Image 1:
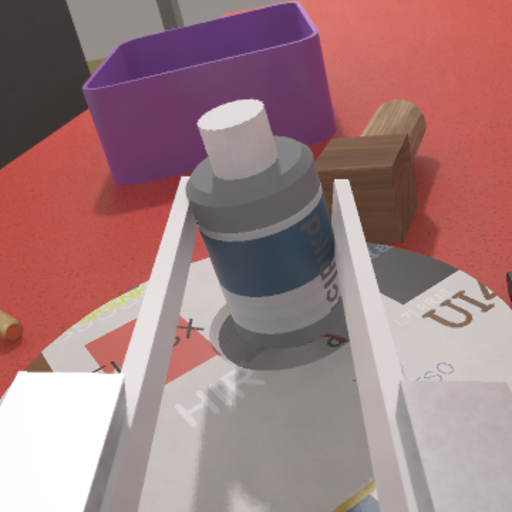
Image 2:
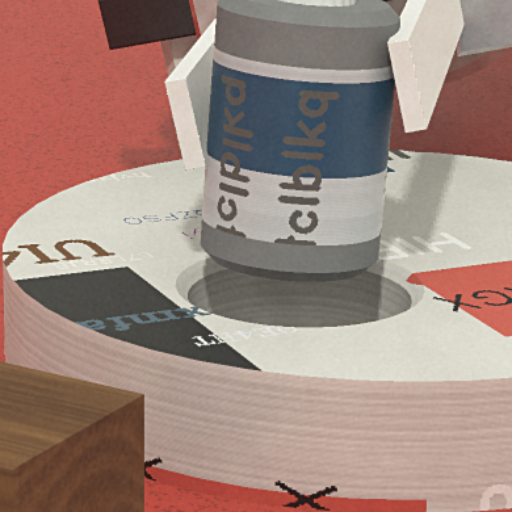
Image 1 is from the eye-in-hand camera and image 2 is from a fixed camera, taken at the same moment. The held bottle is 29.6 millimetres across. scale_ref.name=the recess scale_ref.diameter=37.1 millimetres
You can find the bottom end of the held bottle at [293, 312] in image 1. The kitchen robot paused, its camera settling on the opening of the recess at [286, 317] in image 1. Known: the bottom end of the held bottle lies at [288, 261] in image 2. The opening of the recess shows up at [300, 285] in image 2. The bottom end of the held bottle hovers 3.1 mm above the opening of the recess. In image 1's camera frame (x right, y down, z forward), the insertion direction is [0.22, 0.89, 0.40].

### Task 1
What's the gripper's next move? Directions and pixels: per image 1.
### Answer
Swing the held bottle's rear end 3° right and 4° away from the camera, pivoting on its leading end. Shift the held bottle 3.3 mm away from the camera. Then guide it straight in.
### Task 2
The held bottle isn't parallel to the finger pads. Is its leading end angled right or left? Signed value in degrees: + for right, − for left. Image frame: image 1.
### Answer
+16
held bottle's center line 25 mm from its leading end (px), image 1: [267, 231]
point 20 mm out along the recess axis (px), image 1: [269, 251]
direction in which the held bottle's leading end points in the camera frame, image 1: [0.27, 0.84, 0.46]
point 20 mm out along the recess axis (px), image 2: [303, 168]
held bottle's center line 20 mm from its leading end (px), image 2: [298, 142]
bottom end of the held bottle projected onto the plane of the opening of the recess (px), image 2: [288, 279]
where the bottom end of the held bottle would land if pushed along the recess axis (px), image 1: [295, 322]
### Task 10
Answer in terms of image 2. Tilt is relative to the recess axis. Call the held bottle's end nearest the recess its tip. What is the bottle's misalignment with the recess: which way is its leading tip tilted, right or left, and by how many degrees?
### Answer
Left, 3 degrees
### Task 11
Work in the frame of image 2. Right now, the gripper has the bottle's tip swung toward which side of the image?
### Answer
Left
